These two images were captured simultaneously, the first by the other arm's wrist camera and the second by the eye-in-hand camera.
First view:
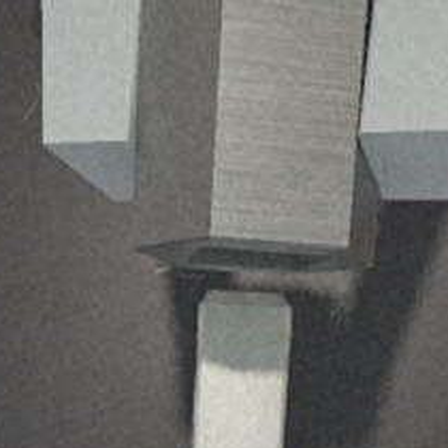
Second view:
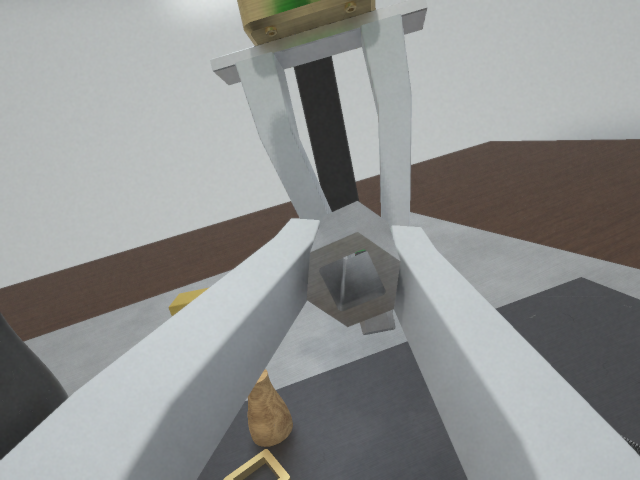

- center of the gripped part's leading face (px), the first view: [254, 259]
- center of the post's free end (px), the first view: [246, 295]
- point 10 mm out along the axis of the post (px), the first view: [250, 222]
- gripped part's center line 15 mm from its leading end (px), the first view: [263, 107]
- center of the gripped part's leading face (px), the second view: [353, 236]
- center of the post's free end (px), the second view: [376, 319]
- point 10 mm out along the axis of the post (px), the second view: [377, 333]
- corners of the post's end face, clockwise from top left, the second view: [359, 310], [387, 304], [393, 329], [365, 335]
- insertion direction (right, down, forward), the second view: [0.07, -0.27, 0.96]
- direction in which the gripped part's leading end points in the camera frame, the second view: [0.07, -0.27, 0.96]
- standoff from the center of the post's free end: 0.5 mm
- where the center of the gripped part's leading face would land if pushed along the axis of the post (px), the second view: [353, 236]
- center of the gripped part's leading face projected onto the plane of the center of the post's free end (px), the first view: [254, 264]

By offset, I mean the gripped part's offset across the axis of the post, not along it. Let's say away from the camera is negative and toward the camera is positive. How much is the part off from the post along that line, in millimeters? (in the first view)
+33.0 mm

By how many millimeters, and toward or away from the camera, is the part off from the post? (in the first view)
33.0 mm toward the camera.

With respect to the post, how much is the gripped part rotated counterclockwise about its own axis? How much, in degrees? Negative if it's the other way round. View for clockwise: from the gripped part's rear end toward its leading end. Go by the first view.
11.1

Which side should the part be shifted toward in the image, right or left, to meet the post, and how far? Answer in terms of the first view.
Left, 0.7 mm

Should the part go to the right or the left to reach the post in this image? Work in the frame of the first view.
The left

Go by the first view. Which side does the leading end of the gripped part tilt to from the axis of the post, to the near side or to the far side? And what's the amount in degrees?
0.0°
